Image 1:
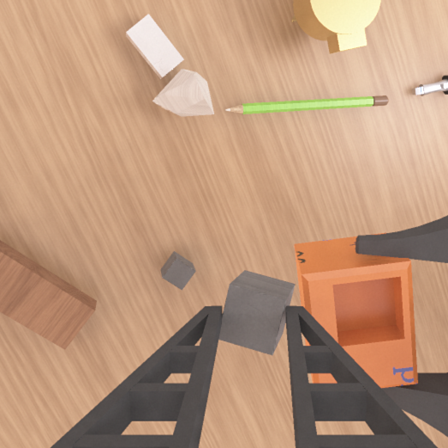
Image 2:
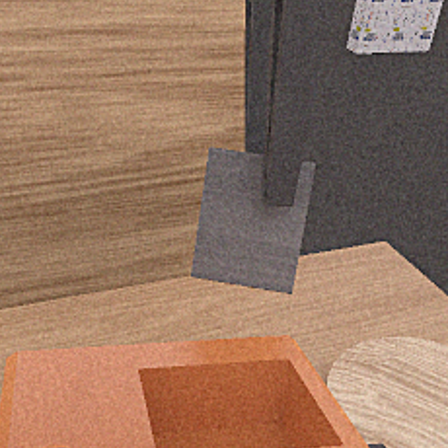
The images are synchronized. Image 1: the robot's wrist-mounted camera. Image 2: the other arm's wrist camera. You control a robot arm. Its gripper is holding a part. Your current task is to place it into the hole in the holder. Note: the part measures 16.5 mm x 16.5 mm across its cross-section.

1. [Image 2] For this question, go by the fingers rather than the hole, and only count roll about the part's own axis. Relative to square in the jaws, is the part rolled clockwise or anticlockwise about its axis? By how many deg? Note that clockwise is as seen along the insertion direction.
Clockwise, 13 deg
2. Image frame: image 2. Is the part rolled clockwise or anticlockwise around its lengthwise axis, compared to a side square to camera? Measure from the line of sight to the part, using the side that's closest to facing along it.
Clockwise
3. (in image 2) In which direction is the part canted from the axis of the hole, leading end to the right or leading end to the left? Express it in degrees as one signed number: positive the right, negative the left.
-6
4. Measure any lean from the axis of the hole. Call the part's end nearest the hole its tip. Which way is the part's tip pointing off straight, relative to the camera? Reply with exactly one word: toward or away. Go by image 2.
toward
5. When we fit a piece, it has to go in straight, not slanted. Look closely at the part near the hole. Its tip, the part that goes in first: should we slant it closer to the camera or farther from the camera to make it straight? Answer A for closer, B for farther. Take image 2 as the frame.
B
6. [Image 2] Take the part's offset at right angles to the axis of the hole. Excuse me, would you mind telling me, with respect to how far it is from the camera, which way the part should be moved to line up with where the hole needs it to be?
Nearer the camera
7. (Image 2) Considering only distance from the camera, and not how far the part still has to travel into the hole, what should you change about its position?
Move it closer to the camera
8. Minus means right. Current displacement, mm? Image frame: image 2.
-1 mm
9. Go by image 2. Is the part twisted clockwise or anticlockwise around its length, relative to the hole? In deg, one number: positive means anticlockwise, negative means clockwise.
-20
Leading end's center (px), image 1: (264, 301)
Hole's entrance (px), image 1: (369, 312)
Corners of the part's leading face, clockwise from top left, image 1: (244, 269), (295, 283), (283, 333), (233, 318)
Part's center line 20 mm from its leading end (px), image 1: (251, 319)
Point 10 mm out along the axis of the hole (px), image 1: (375, 325)
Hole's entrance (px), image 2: (232, 403)
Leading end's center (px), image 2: (245, 278)
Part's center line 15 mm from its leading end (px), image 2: (259, 190)
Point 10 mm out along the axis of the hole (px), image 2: (236, 334)
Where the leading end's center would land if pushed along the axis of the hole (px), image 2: (243, 299)
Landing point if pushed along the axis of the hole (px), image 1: (263, 296)
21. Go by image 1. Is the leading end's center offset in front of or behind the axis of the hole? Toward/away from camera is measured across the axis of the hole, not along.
In front
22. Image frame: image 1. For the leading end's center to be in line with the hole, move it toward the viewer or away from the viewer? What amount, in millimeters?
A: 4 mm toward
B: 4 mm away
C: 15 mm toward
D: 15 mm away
D
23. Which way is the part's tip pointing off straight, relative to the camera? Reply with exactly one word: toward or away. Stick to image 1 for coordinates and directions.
away
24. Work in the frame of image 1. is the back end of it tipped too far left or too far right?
left
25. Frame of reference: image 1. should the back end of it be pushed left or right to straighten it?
right
